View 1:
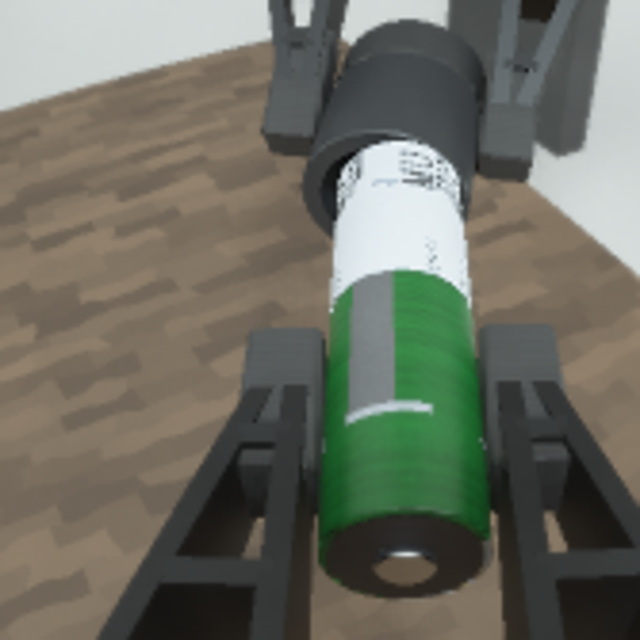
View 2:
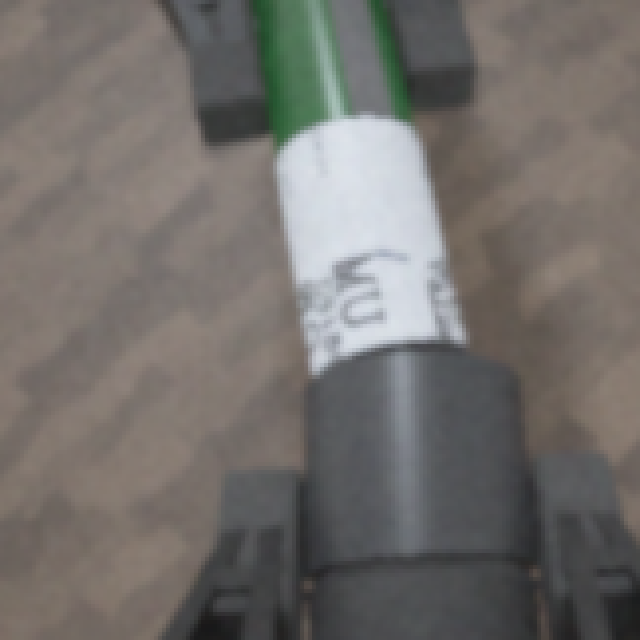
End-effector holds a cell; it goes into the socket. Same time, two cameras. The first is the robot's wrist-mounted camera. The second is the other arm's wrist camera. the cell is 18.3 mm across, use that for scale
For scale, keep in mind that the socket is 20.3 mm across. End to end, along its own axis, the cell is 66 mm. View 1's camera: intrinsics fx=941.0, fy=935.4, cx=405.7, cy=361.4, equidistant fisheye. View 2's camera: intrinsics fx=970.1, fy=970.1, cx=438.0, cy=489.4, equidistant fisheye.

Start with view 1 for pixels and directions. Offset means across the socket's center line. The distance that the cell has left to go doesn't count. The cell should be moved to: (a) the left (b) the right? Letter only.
a
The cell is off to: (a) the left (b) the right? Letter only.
b
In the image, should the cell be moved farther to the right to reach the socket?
No
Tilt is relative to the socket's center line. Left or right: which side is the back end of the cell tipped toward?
Right
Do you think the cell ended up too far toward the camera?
Yes
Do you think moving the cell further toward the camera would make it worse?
Yes
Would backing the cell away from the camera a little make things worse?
No
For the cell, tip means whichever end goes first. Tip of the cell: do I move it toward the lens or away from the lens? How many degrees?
Toward the lens, 6°
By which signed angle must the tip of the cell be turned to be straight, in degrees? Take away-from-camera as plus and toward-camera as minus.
-6°
